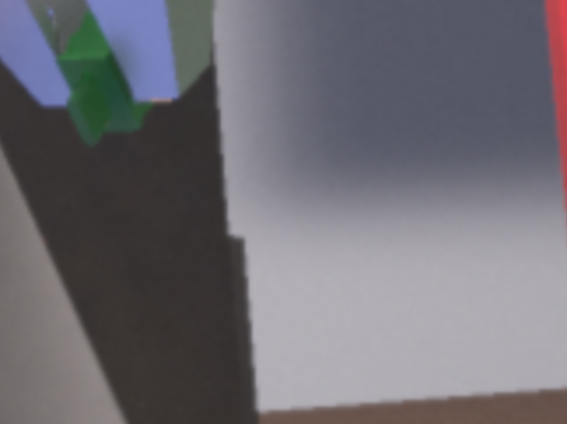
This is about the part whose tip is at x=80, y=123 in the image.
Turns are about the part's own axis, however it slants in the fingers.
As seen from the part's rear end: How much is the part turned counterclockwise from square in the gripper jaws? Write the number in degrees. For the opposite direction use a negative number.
3
